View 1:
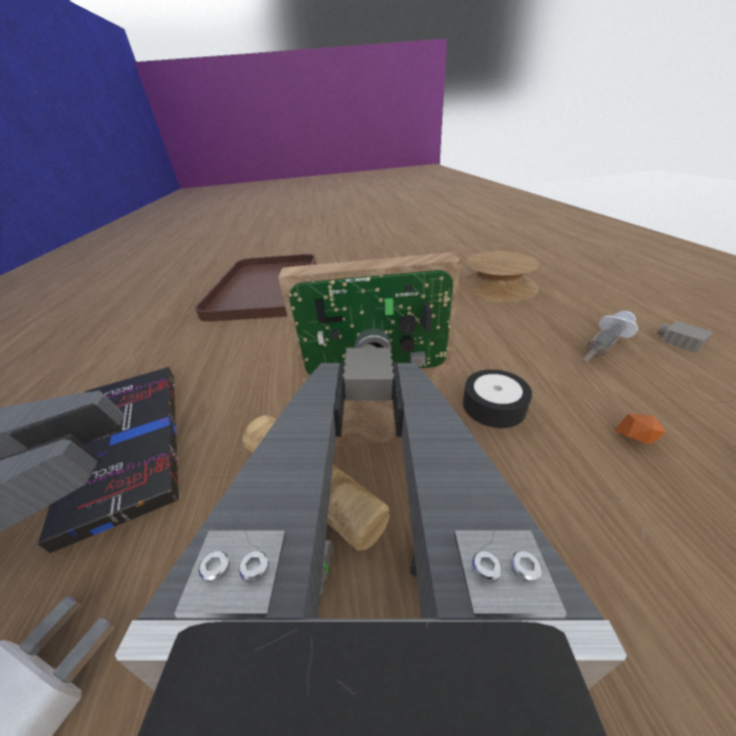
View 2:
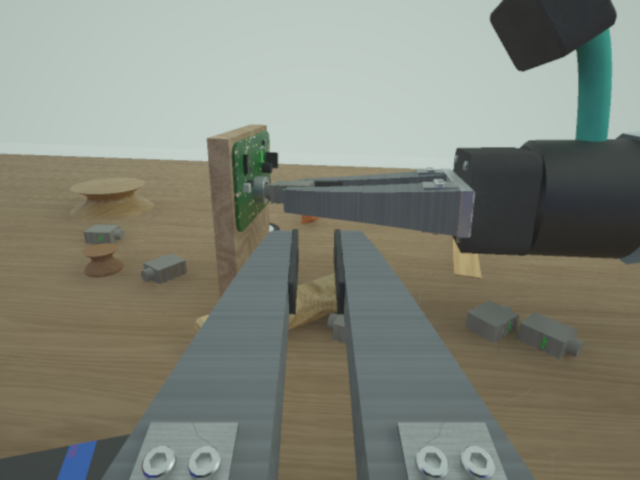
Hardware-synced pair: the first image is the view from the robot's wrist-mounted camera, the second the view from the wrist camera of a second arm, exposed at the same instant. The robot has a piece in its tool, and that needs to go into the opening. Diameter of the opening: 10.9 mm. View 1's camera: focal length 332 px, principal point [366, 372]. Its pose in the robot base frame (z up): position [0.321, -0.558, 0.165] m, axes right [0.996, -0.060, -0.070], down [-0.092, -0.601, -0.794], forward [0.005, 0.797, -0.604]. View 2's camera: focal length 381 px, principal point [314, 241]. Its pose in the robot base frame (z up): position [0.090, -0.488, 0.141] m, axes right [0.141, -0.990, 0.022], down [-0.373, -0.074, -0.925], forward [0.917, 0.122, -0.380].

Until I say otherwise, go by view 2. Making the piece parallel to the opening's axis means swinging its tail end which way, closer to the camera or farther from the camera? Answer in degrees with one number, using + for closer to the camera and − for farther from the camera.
-4

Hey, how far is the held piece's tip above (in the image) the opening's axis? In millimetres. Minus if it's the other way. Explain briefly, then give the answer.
Leading end at [266, 191], opening at [266, 190]
Gap along the axis ≈ 0.5 mm
Pushed straight in, it lands at [265, 191]
Its miss has a component of 1.2 px down in the image
Scale that way ≈ 1.55 px/mm
Offset = 1.2 / 1.55 = 0.8 mm
=> -0.8

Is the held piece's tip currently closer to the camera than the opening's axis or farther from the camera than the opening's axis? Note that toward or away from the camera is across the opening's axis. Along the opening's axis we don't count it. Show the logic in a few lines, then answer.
View 2: leading end at [266, 191], opening at [266, 190]
View 1: leading end at [368, 352], opening at [373, 351]
Let g be the gap along the axis, d the offset away from view 2's camera, and s the offset downward in view 2
s ≈ 0.8 mm
In view 2 it looks -0.1 mm out along the axis: 0.97 g + 0.25 d = -0.1
In view 1 it looks -2.5 mm across the axis (right is positive): 0.95 d - 0.32 s = -2.5
Solving: g = 0.5 mm, d = -2.4 mm
=> Closer
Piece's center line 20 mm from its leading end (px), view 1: [368, 376]
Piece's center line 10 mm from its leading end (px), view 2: [281, 191]
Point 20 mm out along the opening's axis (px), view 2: [296, 192]
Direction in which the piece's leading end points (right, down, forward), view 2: [-0.98, -0.04, 0.20]
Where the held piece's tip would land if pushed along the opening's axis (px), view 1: [368, 352]

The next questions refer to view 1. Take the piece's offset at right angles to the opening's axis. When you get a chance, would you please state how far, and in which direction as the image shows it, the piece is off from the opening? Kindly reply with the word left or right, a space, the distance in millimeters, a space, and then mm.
left 2.5 mm

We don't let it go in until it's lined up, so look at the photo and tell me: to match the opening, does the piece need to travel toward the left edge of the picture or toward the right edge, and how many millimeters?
Toward the right edge, 2.5 mm

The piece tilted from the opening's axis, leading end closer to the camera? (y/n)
No

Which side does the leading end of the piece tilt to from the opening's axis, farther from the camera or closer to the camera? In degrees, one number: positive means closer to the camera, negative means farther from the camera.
-4

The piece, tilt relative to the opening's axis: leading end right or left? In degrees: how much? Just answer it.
3° right

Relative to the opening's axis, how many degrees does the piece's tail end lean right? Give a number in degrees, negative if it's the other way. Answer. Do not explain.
-3
